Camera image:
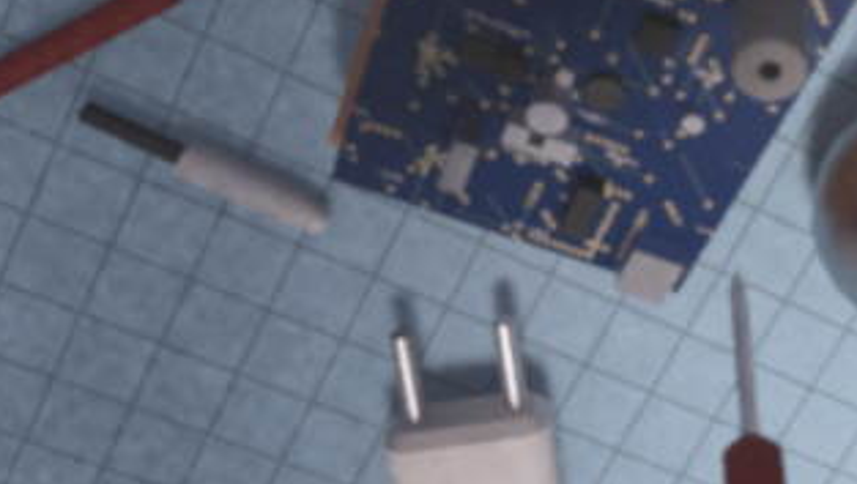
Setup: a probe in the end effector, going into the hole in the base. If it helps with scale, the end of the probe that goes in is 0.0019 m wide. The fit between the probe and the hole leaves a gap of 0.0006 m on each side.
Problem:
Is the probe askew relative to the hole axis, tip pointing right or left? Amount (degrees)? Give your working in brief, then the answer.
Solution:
Tip at [736, 269]
20 mm back along its center line: [750, 431]
If it were straight, that would be at [729, 417]
The difference has a component of 21.6 px right
At about 10.44 px/mm, that's 21.6 / 10.44 = 2.1 mm
Its tail end leans asin(2.1 / 20) = 6° that way, so its tip points left
Answer: left, 6 deg
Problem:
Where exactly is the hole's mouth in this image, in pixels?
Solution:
[769, 72]
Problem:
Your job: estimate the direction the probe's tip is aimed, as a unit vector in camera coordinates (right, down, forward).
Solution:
[-0.08, -0.73, 0.68]
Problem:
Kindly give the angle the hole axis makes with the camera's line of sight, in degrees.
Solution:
36 deg
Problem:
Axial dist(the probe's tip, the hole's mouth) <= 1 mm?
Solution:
no
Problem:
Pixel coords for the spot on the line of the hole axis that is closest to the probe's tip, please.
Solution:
[764, 282]
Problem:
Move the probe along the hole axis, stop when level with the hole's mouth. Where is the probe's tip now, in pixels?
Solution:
[746, 60]
